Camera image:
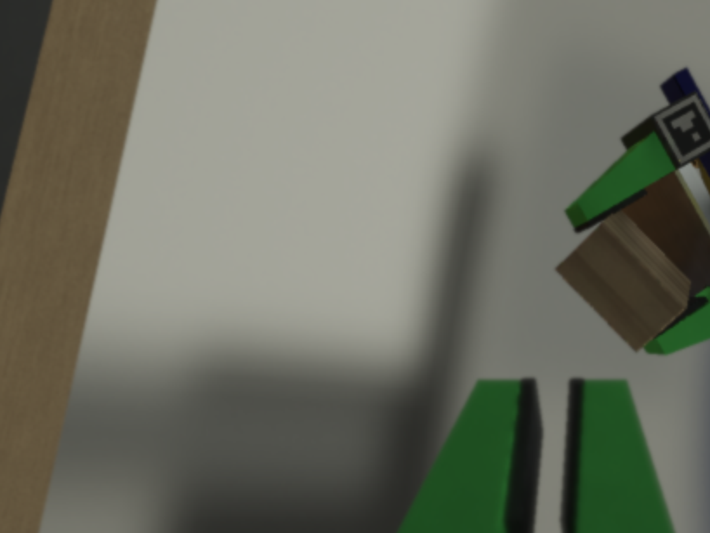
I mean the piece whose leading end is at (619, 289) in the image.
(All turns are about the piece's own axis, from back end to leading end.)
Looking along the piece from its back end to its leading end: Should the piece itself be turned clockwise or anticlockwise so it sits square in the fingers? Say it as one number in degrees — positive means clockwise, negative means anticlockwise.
-15
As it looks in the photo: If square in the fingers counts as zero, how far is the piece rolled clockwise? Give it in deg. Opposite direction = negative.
-15
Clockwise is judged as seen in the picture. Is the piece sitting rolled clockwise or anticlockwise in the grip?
Anticlockwise
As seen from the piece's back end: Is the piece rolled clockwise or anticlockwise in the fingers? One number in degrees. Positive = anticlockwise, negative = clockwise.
-15
